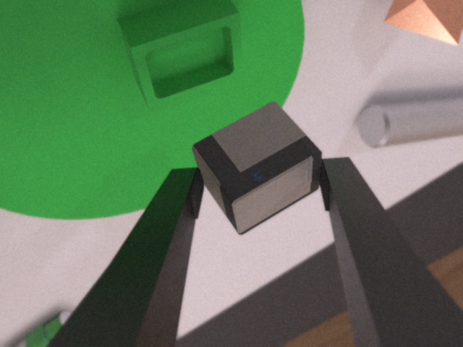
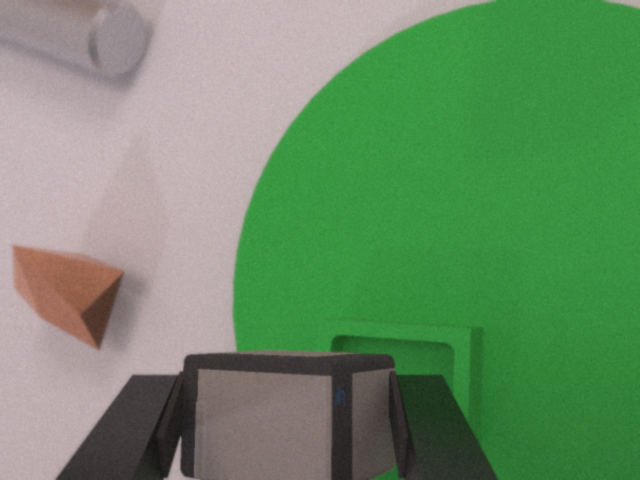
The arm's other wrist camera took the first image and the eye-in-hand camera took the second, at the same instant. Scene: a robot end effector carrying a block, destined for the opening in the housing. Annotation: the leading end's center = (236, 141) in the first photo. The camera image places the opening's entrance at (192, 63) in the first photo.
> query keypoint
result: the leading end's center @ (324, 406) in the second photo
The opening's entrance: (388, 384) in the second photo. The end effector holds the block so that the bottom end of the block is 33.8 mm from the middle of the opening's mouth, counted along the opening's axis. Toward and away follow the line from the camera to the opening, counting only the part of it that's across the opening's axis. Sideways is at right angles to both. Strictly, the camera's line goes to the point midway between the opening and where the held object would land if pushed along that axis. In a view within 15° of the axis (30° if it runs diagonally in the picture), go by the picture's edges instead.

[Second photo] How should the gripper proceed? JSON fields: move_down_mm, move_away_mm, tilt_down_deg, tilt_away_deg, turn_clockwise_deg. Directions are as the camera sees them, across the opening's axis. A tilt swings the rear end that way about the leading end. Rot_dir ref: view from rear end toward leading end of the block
{"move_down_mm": -0.2, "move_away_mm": -0.1, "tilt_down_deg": 3, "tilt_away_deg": -7, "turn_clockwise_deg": 3}

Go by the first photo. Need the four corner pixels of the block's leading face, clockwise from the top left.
(192, 144), (273, 100), (275, 139), (202, 180)

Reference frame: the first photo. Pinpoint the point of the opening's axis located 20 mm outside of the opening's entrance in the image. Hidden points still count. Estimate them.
(217, 107)

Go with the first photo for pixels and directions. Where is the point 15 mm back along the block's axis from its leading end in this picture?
(268, 181)

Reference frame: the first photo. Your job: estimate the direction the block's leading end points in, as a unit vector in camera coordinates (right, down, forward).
[-0.51, -0.69, 0.52]

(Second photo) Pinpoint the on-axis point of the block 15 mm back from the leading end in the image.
(271, 417)

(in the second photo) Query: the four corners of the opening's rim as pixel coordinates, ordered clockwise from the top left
(331, 334), (454, 342), (451, 440), (327, 424)

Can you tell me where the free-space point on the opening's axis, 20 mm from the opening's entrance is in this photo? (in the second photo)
(355, 395)

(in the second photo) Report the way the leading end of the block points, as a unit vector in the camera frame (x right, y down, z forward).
[0.51, 0.11, 0.85]

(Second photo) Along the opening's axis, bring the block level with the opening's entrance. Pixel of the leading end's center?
(388, 385)

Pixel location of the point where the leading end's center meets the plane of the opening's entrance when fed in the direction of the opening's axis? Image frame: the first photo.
(192, 63)

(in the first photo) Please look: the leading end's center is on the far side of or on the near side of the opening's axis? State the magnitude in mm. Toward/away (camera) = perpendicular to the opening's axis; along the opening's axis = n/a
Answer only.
0 mm

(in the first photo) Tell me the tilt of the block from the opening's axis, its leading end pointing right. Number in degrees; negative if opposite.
-7

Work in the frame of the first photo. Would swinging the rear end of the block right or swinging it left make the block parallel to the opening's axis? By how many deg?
7° left
